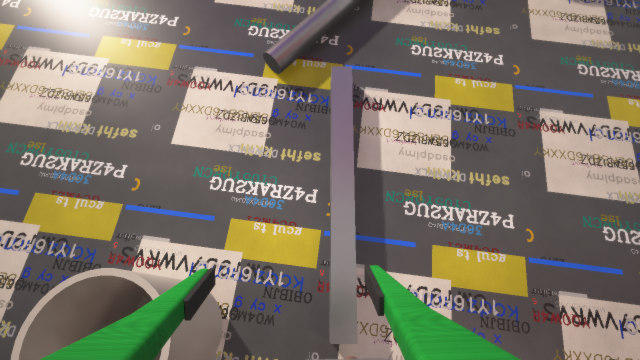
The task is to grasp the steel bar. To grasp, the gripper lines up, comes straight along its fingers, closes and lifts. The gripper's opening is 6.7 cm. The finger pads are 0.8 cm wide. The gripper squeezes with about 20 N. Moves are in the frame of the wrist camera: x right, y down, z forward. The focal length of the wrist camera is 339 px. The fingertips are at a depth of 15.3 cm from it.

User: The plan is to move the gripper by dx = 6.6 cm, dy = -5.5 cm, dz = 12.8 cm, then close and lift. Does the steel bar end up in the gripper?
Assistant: No

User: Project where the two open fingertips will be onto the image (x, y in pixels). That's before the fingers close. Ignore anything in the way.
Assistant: (343, 165) and (423, 164)

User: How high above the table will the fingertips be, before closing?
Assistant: 0.9 cm

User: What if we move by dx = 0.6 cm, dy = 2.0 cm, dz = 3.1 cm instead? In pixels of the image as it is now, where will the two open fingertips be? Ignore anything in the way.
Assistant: (244, 297) and (368, 294)

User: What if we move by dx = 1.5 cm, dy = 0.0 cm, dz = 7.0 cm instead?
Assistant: (271, 245) and (373, 244)

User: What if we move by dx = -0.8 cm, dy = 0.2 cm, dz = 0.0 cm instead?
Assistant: (198, 280) and (346, 277)

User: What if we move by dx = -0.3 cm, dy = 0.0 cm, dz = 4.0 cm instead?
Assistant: (232, 256) and (350, 254)

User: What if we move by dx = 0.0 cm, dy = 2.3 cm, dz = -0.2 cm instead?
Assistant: (214, 328) and (364, 324)

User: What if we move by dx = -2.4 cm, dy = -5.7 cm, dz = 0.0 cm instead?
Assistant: (163, 148) and (312, 147)
